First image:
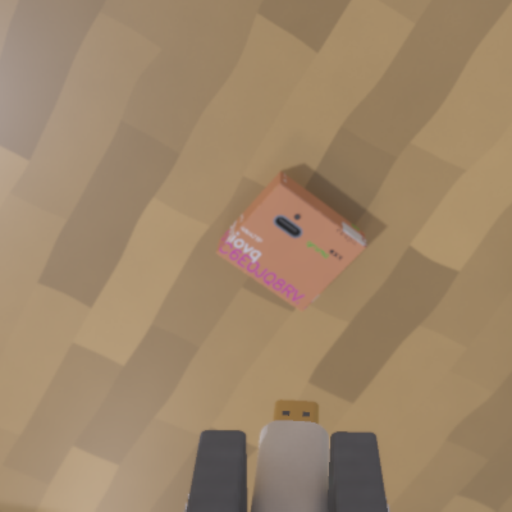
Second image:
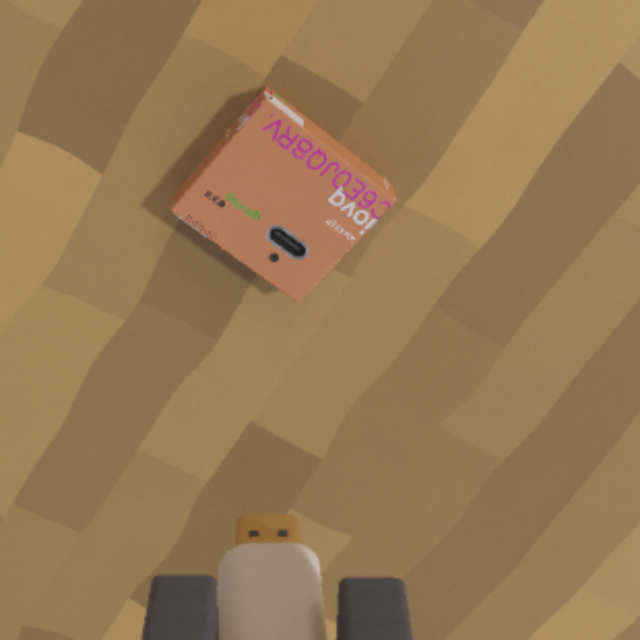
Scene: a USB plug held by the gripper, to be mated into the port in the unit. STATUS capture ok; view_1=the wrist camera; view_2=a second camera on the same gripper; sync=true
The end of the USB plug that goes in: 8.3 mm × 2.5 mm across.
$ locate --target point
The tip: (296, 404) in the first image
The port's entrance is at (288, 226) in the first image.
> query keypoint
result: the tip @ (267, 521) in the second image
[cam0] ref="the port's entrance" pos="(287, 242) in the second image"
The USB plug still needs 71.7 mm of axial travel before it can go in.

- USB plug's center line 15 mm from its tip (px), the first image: (292, 477)
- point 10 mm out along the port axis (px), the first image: (287, 244)
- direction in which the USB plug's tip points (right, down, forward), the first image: [0.05, -0.35, 0.93]
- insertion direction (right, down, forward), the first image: [0.00, -0.35, 0.94]
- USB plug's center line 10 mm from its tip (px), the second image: (269, 585)
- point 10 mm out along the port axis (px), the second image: (287, 266)
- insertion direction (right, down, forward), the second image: [0.00, -0.35, 0.94]
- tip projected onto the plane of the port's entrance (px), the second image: (275, 256)
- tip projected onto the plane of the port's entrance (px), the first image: (296, 216)
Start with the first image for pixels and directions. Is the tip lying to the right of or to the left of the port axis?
right
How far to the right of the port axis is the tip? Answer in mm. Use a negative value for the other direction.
2.5
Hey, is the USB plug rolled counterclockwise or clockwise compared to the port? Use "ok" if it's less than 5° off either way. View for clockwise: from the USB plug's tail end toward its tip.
counterclockwise
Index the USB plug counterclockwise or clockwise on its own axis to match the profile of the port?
clockwise
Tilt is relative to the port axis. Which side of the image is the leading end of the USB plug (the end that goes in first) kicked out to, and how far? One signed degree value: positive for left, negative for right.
-3°
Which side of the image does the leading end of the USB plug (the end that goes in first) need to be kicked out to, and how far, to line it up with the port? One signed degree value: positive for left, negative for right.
3°
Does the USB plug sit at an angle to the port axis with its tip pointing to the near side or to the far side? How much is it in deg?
0°
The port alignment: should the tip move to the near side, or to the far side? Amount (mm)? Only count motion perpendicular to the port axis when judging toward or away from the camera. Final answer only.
3.3 mm to the far side
